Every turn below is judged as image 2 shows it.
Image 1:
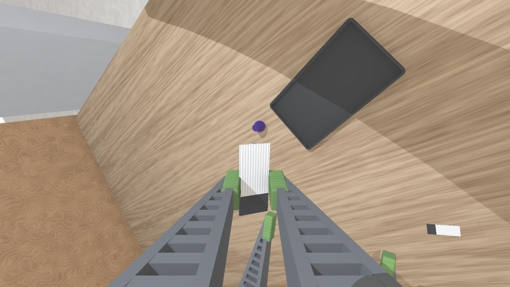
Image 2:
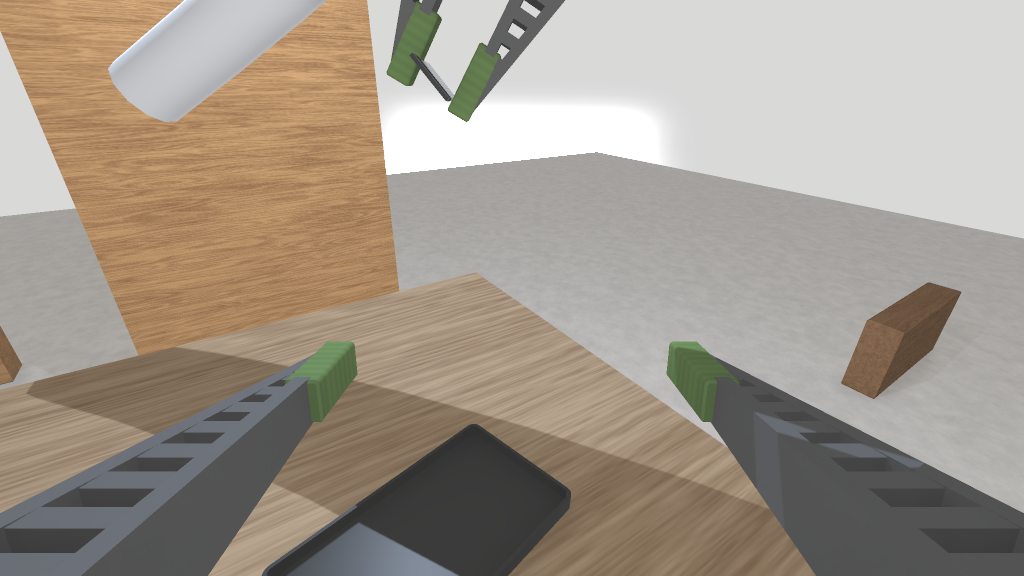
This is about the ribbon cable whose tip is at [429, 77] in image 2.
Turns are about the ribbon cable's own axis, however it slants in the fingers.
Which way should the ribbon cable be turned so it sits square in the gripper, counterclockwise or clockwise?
Counterclockwise
